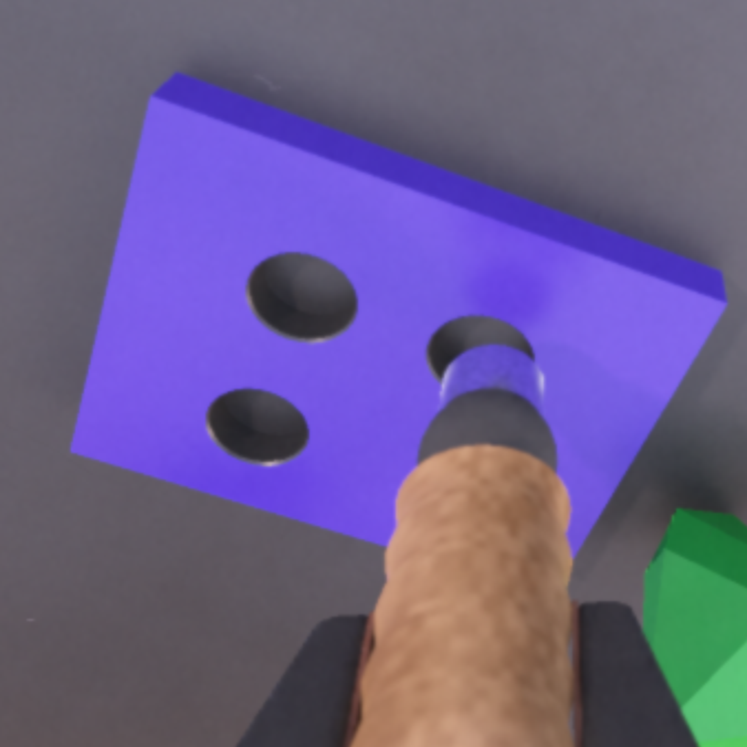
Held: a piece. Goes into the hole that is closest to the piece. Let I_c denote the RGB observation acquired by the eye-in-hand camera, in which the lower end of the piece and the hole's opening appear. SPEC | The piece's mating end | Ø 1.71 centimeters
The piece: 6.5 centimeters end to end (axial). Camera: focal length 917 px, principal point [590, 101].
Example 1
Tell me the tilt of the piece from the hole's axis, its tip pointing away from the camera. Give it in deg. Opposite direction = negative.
2
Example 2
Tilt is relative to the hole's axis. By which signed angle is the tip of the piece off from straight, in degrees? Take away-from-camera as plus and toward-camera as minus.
+2°
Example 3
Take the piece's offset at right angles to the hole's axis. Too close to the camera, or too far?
Too close.
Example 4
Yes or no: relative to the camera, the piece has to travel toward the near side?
No
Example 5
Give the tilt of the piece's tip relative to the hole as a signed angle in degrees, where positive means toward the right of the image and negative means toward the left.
-3°
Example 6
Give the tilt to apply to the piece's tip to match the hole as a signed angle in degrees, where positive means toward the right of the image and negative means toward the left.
+3°
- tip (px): [494, 383]
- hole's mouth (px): [480, 358]
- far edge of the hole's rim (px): [473, 397]
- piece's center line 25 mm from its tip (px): [484, 503]
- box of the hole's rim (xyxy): [428, 317, 531, 398]
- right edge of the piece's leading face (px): [541, 388]
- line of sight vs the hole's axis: 42°
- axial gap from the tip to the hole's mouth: 11.7 mm
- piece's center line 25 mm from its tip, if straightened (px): [473, 505]
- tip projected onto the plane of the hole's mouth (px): [501, 337]
